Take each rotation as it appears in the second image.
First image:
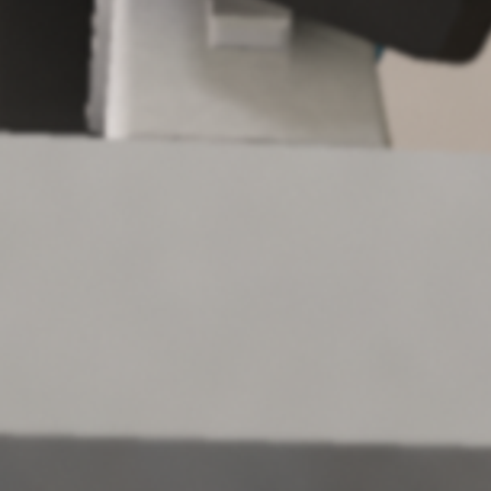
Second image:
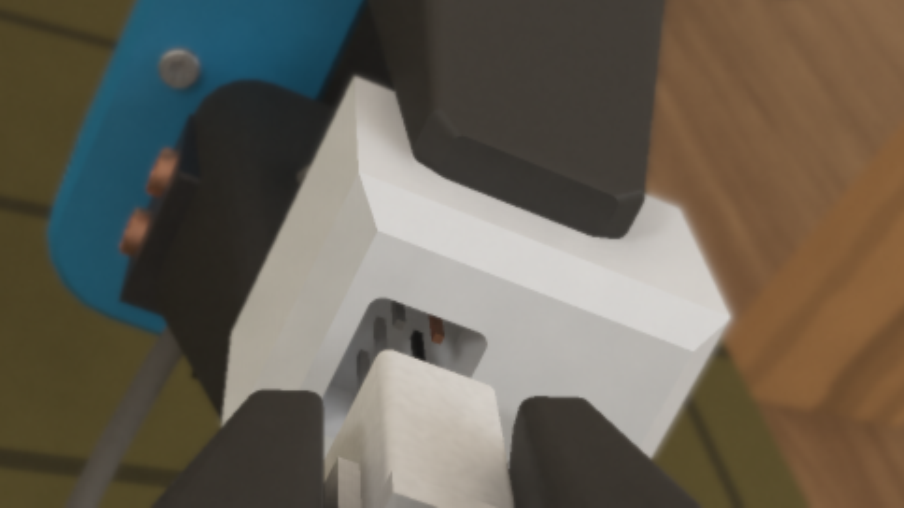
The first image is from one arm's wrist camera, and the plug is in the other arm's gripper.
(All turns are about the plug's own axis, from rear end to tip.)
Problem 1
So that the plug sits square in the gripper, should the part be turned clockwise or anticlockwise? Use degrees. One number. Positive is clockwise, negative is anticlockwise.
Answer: -20
